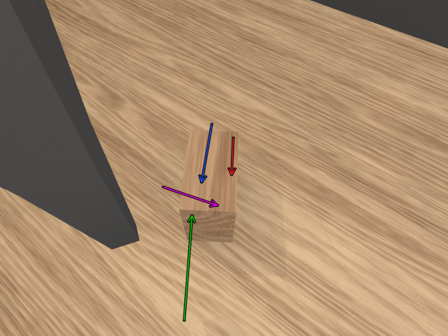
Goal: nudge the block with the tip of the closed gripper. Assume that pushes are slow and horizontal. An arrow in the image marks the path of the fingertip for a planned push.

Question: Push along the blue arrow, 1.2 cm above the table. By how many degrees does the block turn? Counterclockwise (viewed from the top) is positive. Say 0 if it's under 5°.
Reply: 23
